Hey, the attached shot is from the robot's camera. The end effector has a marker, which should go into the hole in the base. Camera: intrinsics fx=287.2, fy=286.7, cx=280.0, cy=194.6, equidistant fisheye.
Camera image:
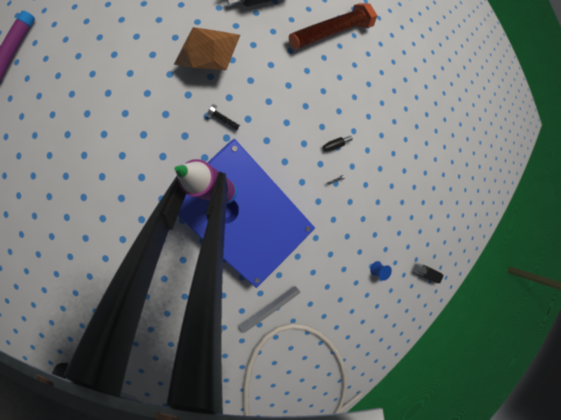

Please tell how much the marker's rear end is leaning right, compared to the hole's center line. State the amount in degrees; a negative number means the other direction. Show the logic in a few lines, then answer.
Leading end at (225, 191)
50 mm back along its center line: (208, 183)
If it were straight, that would be at (236, 199)
The difference has a component of 27.4 px left
At about 1.78 px/mm, that's 27.4 / 1.78 = 15.4 mm
Its rear end leans asin(15.4 / 50) = 18° that way, so its leading end points right
Answer: -18
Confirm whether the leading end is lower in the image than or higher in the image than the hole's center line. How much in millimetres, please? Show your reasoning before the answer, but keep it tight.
Leading end at (225, 191), hole at (225, 210)
Gap along the axis ≈ 3.0 mm
Pushed straight in, it lands at (224, 191)
Its miss has a component of 19.0 px up in the image
Scale that way ≈ 1.35 px/mm
Offset = 19.0 / 1.35 = 14.1 mm
Answer: 14.1 mm higher
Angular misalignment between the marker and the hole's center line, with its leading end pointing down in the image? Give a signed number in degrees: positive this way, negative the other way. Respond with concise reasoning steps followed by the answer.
Leading end at (225, 191)
50 mm back along its center line: (208, 183)
If it were straight, that would be at (236, 199)
The difference has a component of 16.2 px up in the image
At about 1.8 px/mm, that's 16.2 / 1.8 = 9.0 mm
Its rear end leans asin(9.0 / 50) = 10° that way, so its leading end points down in the image
Answer: 10
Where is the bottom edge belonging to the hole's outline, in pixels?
(226, 223)
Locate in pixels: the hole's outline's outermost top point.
(225, 197)
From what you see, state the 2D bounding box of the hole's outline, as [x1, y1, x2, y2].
[212, 197, 238, 223]
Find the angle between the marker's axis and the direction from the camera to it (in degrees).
12
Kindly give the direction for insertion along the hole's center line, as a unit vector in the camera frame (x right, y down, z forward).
[-0.31, -0.10, 0.95]
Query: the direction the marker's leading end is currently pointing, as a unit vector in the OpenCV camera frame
[0.00, 0.08, 1.00]
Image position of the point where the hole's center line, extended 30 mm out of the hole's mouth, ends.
(231, 217)
